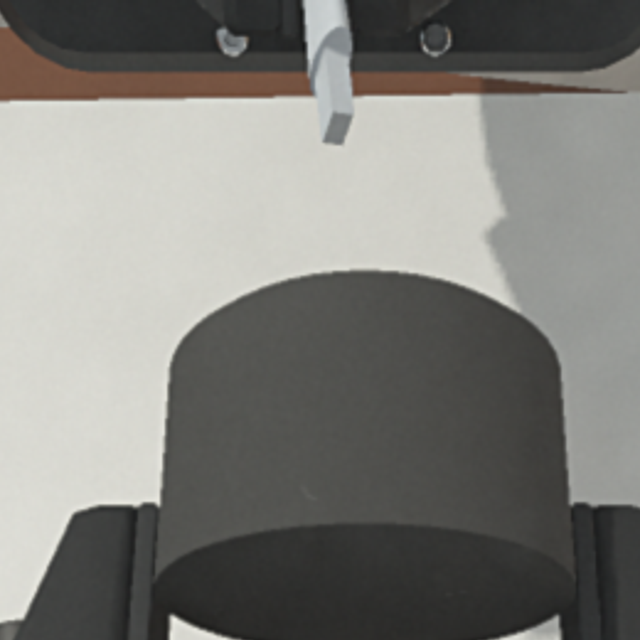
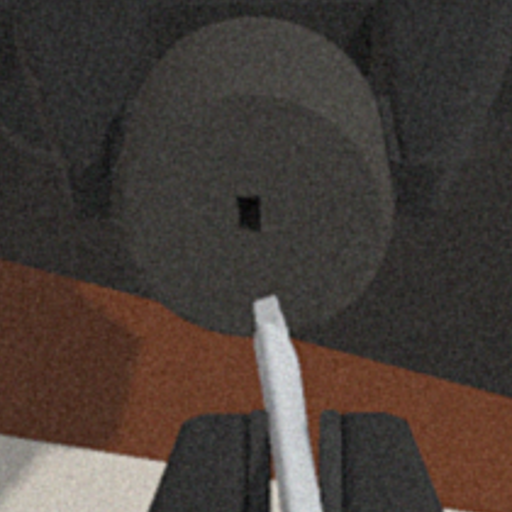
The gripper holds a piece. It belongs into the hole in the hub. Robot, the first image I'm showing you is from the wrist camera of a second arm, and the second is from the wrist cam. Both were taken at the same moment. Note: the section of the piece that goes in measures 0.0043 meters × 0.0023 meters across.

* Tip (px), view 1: [337, 129]
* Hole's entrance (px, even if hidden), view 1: [369, 369]
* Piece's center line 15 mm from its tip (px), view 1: [324, 14]
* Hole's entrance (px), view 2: [248, 215]
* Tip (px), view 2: [270, 314]
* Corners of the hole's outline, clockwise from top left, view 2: [236, 196], [259, 196], [260, 233], [238, 233]
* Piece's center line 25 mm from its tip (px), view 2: [294, 470]
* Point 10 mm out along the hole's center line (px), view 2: [246, 254]
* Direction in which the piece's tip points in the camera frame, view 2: [-0.10, -0.68, 0.72]
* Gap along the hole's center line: 26.0 mm
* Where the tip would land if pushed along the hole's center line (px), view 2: [273, 202]
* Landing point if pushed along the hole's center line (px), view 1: [335, 359]

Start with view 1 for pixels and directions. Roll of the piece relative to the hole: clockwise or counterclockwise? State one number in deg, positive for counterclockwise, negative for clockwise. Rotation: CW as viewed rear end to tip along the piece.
16

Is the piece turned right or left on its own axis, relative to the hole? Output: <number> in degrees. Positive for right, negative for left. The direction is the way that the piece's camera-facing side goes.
16

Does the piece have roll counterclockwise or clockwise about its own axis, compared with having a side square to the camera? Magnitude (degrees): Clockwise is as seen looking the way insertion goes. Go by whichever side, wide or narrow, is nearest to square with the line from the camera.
Counterclockwise, 20°

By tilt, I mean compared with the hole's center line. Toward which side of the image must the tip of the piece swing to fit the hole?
Left

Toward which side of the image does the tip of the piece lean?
Right

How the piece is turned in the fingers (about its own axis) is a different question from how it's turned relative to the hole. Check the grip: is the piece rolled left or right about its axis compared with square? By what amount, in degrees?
Right, 16°

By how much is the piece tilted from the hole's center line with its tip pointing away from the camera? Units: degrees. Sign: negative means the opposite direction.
-1

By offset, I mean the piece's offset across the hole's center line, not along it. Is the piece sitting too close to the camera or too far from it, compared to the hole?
Too close
